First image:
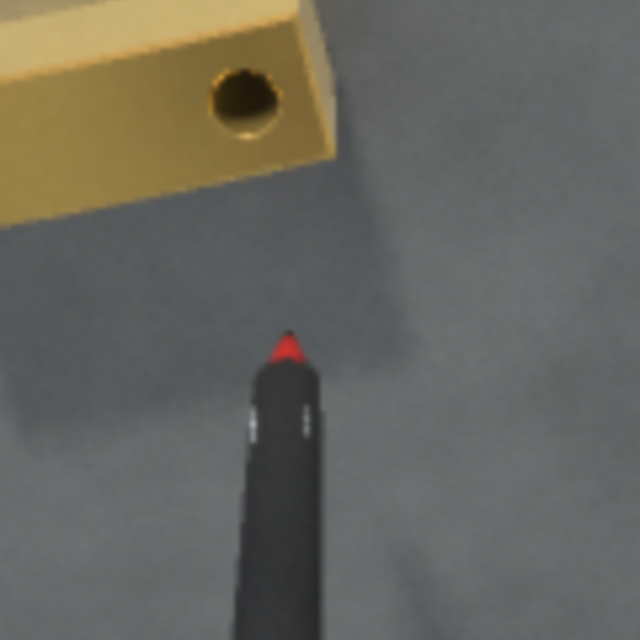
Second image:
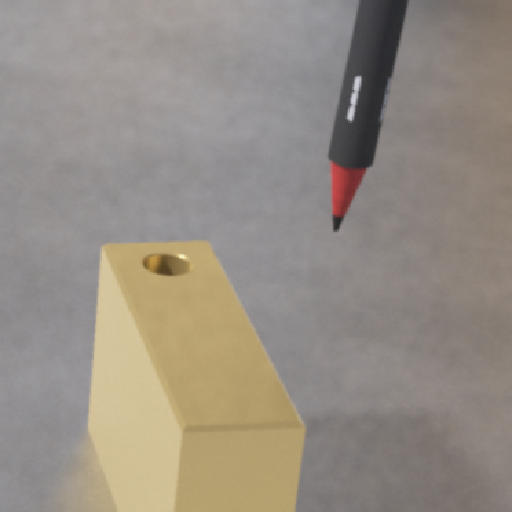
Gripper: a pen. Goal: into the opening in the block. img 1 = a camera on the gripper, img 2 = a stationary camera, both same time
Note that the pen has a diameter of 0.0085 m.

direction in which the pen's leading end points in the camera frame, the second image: [-0.08, 0.86, 0.51]
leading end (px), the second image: (335, 231)
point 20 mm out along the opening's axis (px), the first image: (237, 146)
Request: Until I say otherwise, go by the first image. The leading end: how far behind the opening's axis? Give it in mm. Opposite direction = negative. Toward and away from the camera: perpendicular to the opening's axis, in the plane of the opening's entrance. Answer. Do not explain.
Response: +30.3
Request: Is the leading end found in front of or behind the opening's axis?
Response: behind
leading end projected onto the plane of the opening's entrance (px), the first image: (290, 313)
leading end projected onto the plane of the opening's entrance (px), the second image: (331, 262)
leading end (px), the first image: (289, 332)
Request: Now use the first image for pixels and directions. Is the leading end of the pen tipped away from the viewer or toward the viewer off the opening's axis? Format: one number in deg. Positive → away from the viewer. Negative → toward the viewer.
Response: -4
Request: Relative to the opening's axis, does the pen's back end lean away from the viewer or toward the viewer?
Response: away
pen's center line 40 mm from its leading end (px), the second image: (376, 34)
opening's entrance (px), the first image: (244, 103)
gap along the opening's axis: 6.8 mm
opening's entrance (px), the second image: (167, 264)
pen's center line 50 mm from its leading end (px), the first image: (280, 543)
